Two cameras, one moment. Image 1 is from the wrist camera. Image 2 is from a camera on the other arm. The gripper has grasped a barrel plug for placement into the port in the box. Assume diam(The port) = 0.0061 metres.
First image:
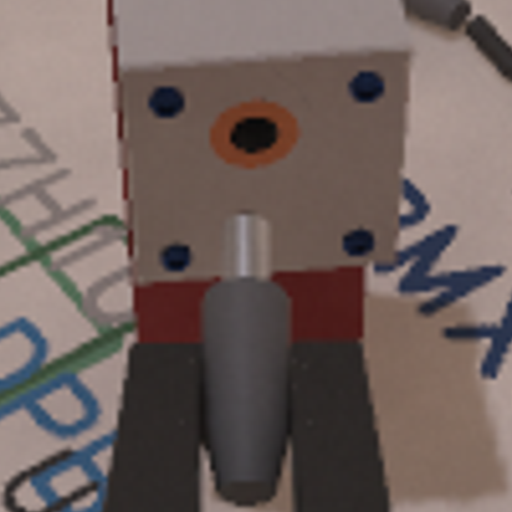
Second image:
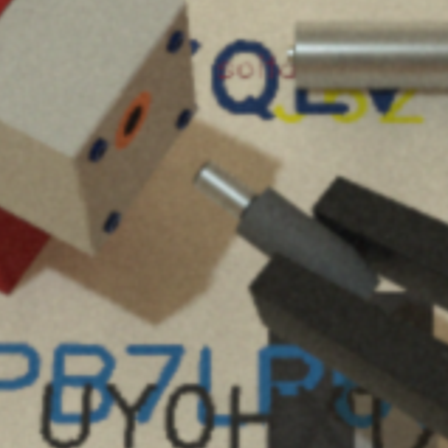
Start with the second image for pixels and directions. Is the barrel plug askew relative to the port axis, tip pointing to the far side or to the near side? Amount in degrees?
near side, 7°
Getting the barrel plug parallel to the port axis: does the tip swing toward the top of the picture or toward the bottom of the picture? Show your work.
Tip at (200, 170)
30 mm back along its center line: (344, 277)
If it were straight, that would be at (356, 252)
The difference has a component of 28.5 px toward the bottom of the picture
At about 6.07 px/mm, that's 28.5 / 6.07 = 4.7 mm
Its rear end leans asin(4.7 / 30) = 9° that way, so its tip points toward the top of the picture
=> down
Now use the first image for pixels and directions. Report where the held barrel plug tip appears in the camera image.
(245, 221)
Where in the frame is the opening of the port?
(254, 134)
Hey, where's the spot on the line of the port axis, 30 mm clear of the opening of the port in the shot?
(282, 314)
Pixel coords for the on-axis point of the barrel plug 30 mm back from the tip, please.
(246, 448)
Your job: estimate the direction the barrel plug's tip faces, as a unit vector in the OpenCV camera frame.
[-0.01, -0.83, 0.56]
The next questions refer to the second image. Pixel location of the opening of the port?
(132, 120)
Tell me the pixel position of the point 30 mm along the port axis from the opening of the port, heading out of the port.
(284, 198)
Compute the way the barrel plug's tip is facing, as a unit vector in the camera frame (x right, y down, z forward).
[-0.80, -0.58, 0.17]
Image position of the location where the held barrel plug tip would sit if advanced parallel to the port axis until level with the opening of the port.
(124, 131)
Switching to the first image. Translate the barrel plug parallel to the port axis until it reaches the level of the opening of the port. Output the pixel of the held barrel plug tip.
(233, 135)
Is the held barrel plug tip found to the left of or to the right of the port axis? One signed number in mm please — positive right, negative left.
-2.6
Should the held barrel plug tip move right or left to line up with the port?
right
